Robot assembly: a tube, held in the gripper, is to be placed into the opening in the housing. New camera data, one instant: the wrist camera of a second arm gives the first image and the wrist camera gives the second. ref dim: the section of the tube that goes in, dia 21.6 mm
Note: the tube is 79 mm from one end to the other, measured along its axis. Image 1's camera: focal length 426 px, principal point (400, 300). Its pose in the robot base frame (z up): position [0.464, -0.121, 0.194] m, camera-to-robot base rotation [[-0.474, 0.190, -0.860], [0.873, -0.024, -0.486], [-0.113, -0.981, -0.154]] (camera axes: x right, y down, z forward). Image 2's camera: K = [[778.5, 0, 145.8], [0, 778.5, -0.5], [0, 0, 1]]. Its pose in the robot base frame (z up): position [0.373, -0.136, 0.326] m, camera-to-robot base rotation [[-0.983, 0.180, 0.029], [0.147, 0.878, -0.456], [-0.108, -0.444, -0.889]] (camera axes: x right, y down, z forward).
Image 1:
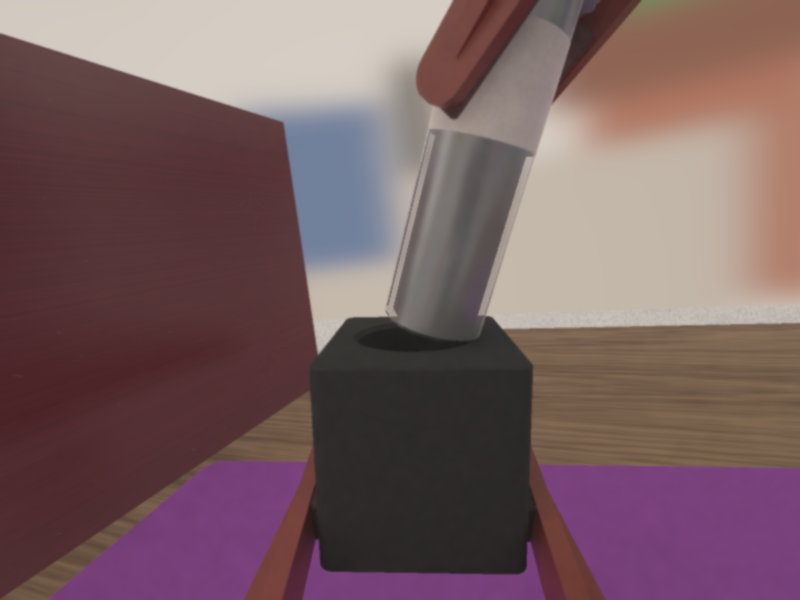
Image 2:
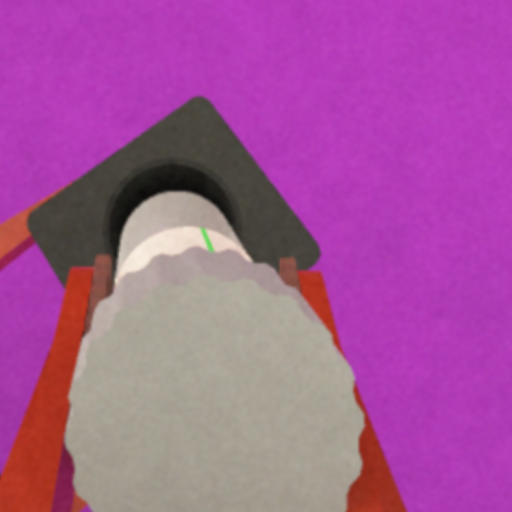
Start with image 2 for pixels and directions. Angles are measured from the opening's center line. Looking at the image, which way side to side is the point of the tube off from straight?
Left
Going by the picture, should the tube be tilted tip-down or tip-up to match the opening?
tip-down
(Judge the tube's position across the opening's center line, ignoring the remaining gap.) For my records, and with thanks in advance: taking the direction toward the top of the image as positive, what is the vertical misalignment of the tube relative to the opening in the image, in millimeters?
-4.1 mm
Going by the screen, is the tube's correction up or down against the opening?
The correction is up on the screen.
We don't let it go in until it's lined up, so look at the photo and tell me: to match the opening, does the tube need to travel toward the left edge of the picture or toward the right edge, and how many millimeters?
Toward the left edge, 0.9 mm
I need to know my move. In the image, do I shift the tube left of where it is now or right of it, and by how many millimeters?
Left of it, 0.9 mm
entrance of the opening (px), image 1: (414, 334)
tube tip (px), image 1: (431, 324)
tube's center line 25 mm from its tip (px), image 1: (462, 212)
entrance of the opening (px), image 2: (172, 227)
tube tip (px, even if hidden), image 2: (176, 248)
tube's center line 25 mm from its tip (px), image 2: (183, 281)
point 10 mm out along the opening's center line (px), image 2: (170, 222)
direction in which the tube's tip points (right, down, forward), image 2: [0.00, 0.11, 0.99]
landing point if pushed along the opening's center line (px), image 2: (177, 249)
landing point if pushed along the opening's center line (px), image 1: (431, 336)
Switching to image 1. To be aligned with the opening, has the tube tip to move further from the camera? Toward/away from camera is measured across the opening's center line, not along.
yes
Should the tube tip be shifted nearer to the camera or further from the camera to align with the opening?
further
